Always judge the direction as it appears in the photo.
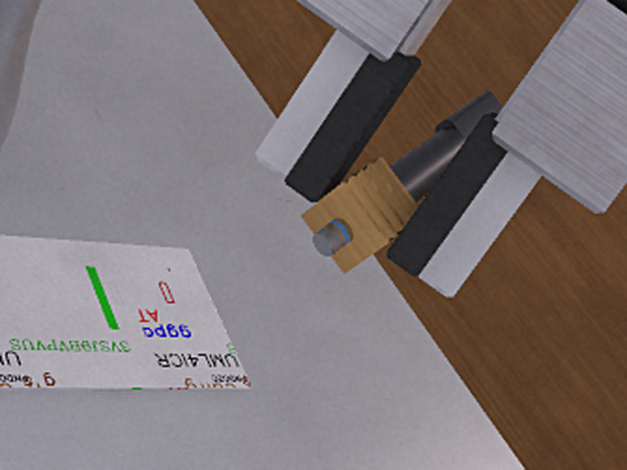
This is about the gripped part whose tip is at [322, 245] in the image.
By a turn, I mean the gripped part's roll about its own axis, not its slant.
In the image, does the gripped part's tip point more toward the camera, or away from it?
Toward

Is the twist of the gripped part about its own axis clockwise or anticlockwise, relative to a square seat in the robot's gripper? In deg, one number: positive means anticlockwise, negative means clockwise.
-17

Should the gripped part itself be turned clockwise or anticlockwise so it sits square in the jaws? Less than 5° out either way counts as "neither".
Anticlockwise
